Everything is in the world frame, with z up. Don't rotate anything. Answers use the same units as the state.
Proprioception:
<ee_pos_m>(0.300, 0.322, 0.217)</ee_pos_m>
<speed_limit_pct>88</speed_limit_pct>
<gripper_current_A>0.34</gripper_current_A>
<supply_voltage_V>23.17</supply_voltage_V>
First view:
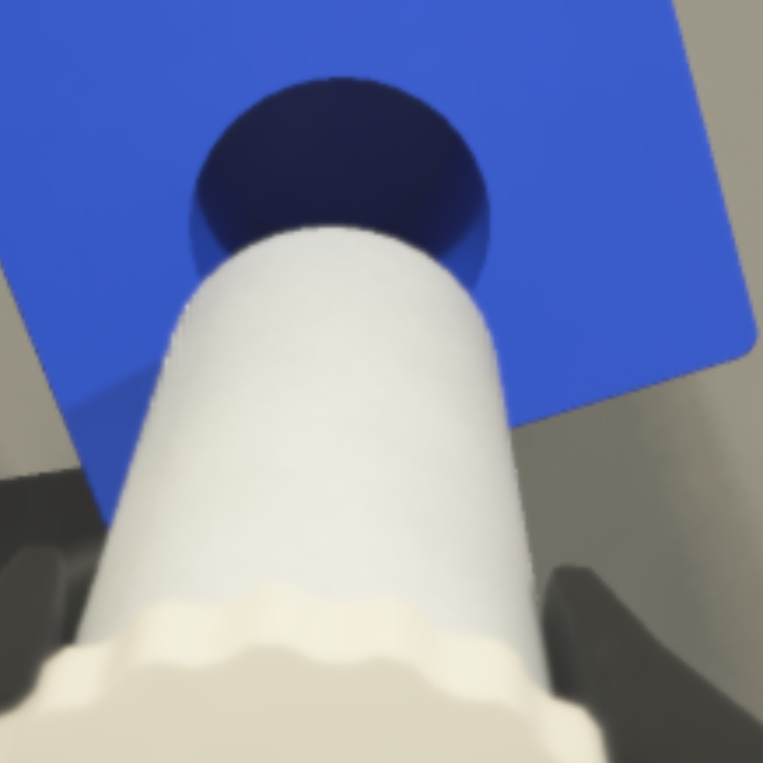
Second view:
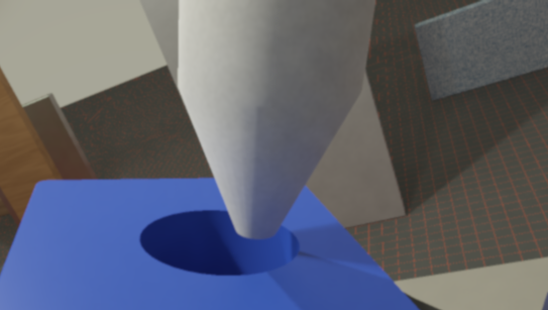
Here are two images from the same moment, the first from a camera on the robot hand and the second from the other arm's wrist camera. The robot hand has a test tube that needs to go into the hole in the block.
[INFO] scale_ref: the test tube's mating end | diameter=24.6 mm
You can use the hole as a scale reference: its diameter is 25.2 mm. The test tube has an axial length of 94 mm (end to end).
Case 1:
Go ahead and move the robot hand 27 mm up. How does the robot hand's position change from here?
(0.000, 0.000, 0.027)
